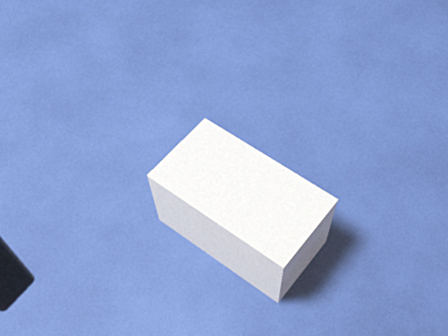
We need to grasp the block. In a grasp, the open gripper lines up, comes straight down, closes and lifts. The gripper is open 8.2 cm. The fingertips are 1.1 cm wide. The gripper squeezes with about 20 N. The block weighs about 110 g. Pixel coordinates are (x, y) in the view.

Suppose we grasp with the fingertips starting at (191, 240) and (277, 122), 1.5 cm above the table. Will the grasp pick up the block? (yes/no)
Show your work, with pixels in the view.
Way in: clear.
The fingers overlap it by 2.5 cm from their tips.
Width at the pads: 4.3 cm
Once gripped, the pads press on it about 15° from head-on.
Weight: about 110 g
Center of mass: (241, 210), 1.3 cm horizontally from the middle of where it's gripped
The pads can hold that.
Answer: yes
